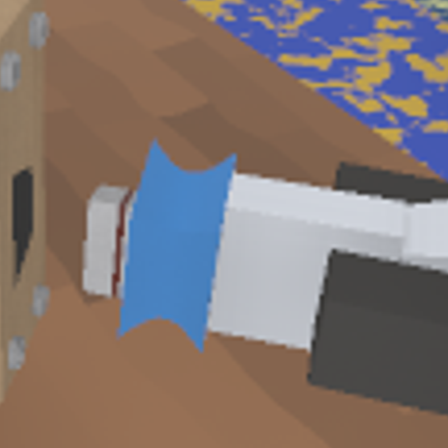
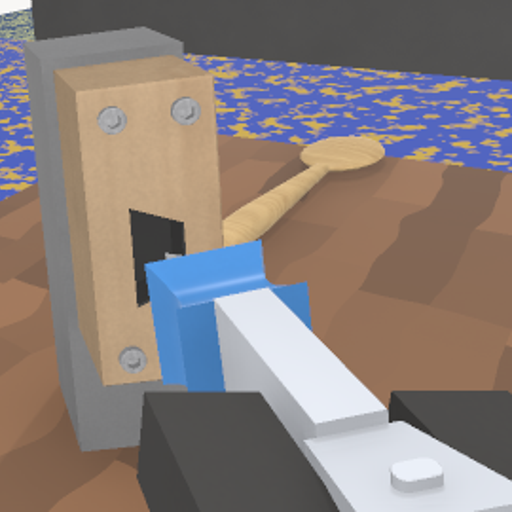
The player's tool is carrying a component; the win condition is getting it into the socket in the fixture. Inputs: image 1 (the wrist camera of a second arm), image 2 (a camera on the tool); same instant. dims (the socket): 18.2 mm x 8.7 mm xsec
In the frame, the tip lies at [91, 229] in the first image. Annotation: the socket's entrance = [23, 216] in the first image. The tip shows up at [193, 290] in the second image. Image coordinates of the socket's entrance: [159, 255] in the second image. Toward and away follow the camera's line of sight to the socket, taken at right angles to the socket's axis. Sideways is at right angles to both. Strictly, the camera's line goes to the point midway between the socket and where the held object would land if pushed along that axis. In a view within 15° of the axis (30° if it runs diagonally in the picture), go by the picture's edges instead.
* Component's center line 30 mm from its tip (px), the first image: [306, 269]
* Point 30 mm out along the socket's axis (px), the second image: [237, 358]
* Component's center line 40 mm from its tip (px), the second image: [354, 498]
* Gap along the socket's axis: 9 mm
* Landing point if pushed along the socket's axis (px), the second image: [172, 264]
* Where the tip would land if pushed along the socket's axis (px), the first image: [27, 219]

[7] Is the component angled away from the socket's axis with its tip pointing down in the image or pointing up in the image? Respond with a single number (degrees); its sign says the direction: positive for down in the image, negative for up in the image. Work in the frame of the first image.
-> -2

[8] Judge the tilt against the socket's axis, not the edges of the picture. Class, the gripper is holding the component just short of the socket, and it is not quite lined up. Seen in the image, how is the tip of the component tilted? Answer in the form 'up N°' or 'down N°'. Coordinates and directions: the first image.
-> up 2°

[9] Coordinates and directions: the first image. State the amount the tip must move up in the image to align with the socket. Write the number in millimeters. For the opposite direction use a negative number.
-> 0

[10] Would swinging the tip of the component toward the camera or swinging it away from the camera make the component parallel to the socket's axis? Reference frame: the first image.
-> Away

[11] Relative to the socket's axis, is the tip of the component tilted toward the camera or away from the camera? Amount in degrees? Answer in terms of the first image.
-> Toward, 3°

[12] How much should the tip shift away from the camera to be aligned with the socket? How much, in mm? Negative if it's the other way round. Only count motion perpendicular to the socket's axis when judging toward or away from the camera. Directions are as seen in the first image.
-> -3

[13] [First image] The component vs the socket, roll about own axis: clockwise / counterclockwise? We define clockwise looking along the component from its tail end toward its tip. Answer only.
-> Counterclockwise

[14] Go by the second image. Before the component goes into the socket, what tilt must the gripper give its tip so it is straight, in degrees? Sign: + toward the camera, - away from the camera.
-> -4°

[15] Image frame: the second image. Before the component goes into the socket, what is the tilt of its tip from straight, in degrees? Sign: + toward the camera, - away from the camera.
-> +4°
